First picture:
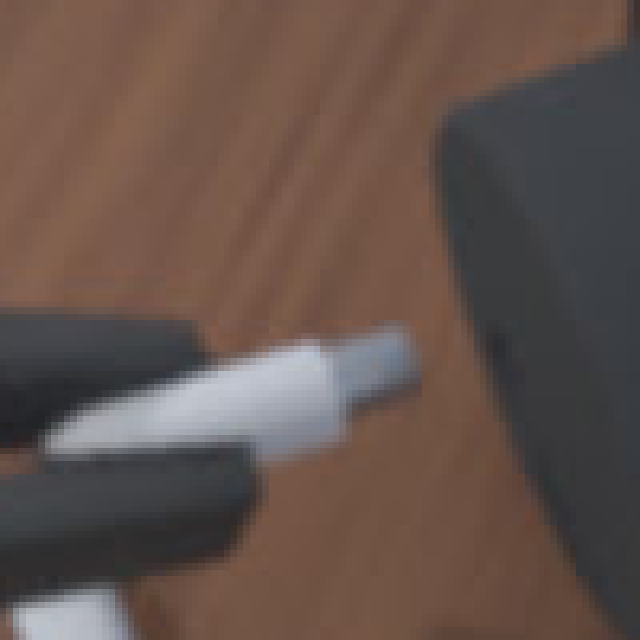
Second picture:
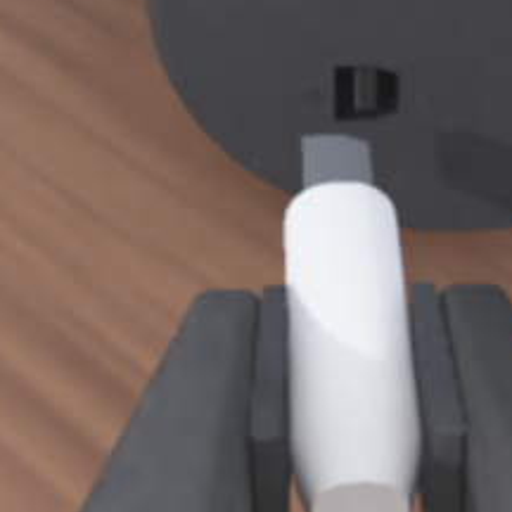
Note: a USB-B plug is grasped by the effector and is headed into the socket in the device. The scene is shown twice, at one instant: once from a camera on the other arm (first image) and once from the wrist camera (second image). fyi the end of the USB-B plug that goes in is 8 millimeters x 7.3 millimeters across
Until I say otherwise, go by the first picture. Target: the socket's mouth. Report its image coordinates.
(504, 358)

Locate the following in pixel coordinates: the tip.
(411, 364)

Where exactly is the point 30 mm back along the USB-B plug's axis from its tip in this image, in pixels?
(200, 430)

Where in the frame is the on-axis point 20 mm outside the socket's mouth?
(366, 411)

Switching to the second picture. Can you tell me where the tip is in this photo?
(335, 162)

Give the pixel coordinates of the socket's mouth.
(366, 93)

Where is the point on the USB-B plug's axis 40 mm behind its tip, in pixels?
(354, 431)

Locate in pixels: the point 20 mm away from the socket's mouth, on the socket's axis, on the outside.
(373, 219)

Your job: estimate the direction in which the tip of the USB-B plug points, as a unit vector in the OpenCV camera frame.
[-0.03, -0.70, 0.71]

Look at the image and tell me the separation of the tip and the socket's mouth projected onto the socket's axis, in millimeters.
11.9 mm

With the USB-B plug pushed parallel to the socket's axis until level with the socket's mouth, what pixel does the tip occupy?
(333, 90)

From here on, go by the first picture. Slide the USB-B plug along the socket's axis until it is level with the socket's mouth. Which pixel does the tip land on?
(492, 334)

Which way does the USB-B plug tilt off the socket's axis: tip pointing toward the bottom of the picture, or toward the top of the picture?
down

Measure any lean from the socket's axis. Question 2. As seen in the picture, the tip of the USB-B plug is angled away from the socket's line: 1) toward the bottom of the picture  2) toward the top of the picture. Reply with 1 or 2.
1

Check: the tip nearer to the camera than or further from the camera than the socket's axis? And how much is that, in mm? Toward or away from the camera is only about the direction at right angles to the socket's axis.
further, 1.6 mm

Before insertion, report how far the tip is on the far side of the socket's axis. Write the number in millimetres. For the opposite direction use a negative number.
1.6

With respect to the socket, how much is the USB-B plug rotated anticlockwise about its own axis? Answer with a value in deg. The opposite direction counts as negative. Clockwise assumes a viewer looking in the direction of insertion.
0

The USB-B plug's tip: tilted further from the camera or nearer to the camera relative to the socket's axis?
further

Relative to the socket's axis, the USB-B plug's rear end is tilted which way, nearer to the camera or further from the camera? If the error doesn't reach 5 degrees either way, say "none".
nearer

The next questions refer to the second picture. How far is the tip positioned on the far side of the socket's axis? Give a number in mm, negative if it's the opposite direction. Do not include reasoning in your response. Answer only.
-0.7

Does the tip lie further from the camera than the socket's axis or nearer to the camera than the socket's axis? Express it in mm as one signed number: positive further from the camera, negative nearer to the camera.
-0.7

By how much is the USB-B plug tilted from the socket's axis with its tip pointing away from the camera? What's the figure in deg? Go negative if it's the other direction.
8

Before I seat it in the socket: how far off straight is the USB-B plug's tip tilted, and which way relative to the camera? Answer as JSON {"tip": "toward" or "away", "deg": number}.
{"tip": "away", "deg": 8}
